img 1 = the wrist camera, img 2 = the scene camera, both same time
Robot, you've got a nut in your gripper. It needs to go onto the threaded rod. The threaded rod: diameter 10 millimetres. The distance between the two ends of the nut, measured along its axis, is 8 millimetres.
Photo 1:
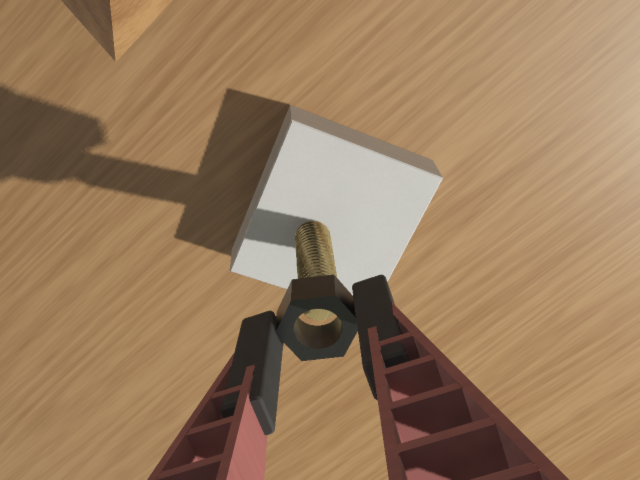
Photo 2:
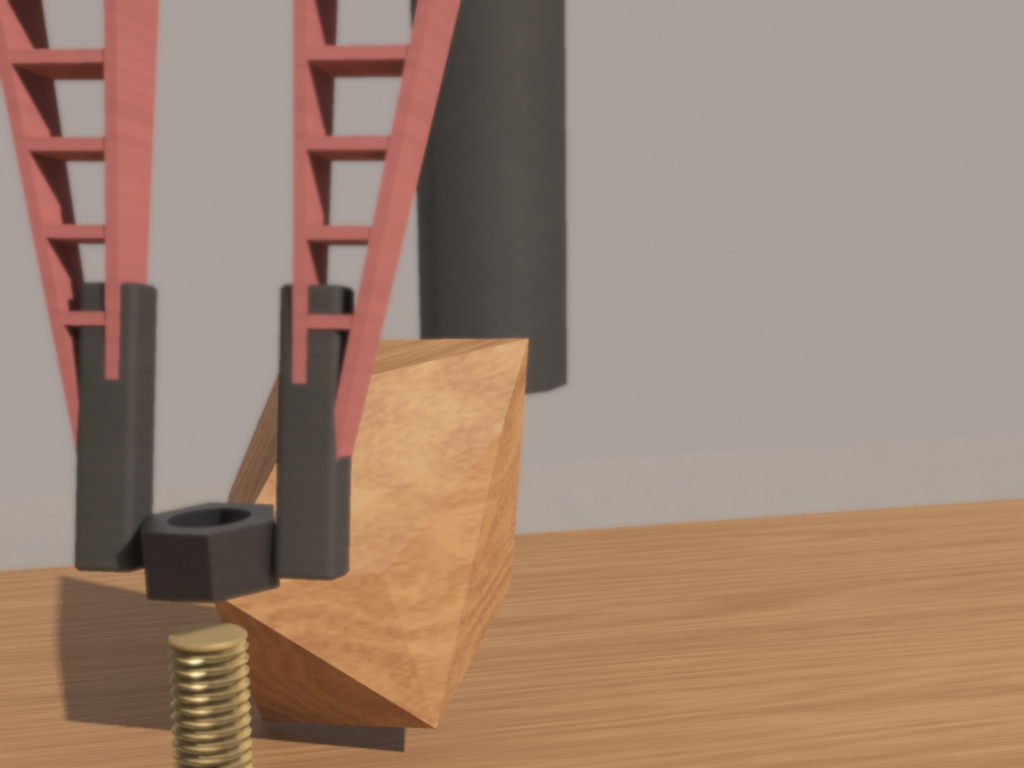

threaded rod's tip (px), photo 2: (207, 633)
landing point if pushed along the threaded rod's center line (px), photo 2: (216, 626)
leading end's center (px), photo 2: (214, 584)
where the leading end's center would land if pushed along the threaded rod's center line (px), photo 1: (316, 293)
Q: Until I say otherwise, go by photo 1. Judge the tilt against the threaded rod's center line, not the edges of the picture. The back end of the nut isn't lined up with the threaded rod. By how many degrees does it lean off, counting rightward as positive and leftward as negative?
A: -3°
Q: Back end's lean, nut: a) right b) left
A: b
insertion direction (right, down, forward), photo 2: [0.01, 0.99, 0.17]
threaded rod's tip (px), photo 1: (320, 304)
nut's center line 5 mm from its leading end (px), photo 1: (317, 319)
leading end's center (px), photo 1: (317, 306)
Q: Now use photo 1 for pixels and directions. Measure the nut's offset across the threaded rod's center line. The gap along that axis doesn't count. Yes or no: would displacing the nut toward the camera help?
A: No
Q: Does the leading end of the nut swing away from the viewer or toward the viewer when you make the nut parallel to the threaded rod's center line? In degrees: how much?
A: 0 deg
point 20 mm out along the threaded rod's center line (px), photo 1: (326, 358)
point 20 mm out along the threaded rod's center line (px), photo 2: (201, 474)
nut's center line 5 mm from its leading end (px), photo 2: (211, 545)
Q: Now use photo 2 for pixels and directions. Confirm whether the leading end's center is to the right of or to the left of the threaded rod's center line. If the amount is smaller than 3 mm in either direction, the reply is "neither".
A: neither
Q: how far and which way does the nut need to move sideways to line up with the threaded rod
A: 1.1 mm left
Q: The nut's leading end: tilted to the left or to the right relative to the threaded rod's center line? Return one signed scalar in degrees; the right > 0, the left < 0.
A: +2
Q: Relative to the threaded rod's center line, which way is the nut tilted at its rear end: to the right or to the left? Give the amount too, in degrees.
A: left, 2 deg
